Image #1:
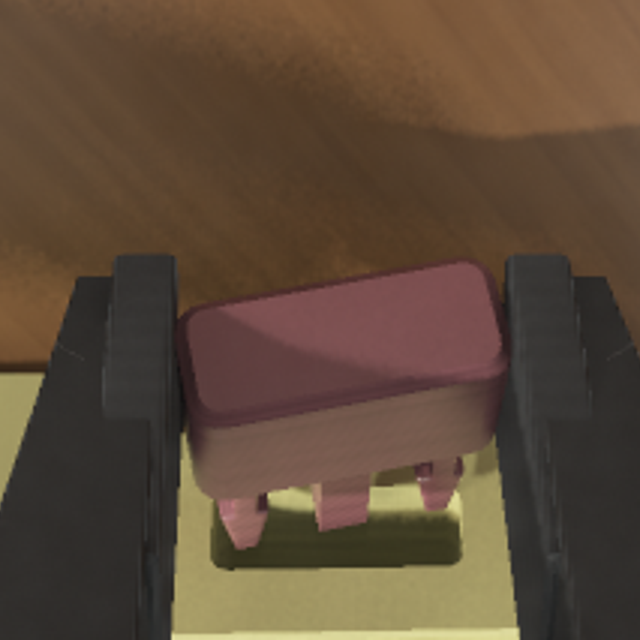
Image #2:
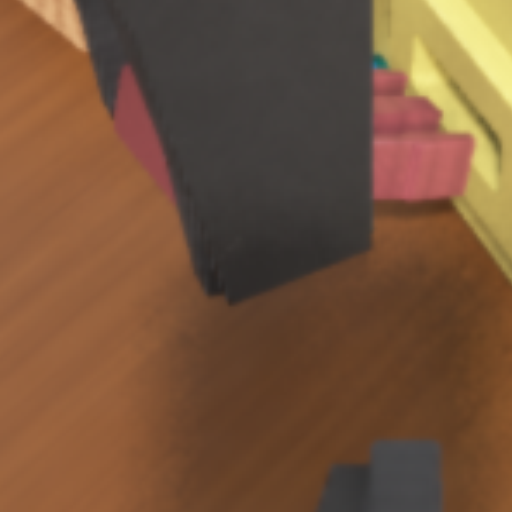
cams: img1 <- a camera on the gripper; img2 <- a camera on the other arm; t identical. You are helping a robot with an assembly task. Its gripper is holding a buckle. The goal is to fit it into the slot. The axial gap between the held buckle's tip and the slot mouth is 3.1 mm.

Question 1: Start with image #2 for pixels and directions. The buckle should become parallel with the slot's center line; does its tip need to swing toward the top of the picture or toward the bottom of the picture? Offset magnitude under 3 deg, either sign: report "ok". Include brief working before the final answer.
Tip at (431, 131)
30 mm back along its center line: (191, 139)
If it were straight, that would be at (188, 202)
The difference has a component of 58.9 px toward the top of the picture
At about 9.07 px/mm, that's 58.9 / 9.07 = 6.5 mm
Its tail end leans asin(6.5 / 30) = 13° that way, so its tip points toward the bottom of the picture
So: Up
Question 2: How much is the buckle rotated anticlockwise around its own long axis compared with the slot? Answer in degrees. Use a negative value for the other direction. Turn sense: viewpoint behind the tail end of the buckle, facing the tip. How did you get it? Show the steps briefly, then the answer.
Across its tip, its midline runs from (425, 159) to (437, 103)
Matched to the slot, that would run from (422, 156) to (440, 106)
So it's rolled about 11° anticlockwise
So: 11
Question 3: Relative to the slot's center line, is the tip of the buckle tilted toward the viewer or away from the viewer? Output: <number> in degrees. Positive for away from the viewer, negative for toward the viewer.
9
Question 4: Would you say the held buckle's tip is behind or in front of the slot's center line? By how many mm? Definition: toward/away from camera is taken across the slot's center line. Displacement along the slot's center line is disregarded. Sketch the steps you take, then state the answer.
Image #2: tip at (431, 131), slot at (455, 111)
Image #1: tip at (334, 488), slot at (336, 527)
Let g be the gap along the axis, d the offset away from image #2's camera, and s the offset downward in image #2
s ≈ 1.4 mm
In image #2 it looks 3.3 mm out along the axis: 0.93 g + 0.37 d = 3.3
In image #1 it looks 0.0 mm across the axis (right is positive): 0.73 d - 0.68 s = 0.0
Solving: g = 3.0 mm, d = 1.3 mm
So: Behind, 1.3 mm
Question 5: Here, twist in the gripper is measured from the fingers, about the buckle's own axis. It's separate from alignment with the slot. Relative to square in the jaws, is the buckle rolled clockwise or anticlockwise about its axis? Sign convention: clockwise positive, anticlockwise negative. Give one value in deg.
-11
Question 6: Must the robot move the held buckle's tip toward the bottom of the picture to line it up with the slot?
No
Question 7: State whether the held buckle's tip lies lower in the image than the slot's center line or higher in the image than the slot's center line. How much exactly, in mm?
Lower, 1.4 mm
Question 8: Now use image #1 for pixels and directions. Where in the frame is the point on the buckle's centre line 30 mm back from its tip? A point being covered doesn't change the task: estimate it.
(342, 357)
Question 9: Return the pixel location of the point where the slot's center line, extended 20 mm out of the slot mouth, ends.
(330, 389)
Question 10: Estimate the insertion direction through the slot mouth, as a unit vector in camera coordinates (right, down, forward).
[0.04, 0.77, 0.64]
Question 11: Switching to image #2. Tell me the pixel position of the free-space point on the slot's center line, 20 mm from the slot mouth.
(296, 157)
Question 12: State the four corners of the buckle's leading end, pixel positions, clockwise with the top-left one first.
(400, 68), (476, 139), (464, 197), (388, 123)
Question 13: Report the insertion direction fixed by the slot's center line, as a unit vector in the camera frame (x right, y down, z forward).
[0.88, -0.25, 0.42]
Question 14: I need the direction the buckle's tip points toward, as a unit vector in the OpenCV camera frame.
[0.84, -0.01, 0.54]
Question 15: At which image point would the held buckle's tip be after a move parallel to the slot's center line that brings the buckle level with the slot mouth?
(455, 124)
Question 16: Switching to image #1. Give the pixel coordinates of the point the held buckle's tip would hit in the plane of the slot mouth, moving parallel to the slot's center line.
(335, 509)
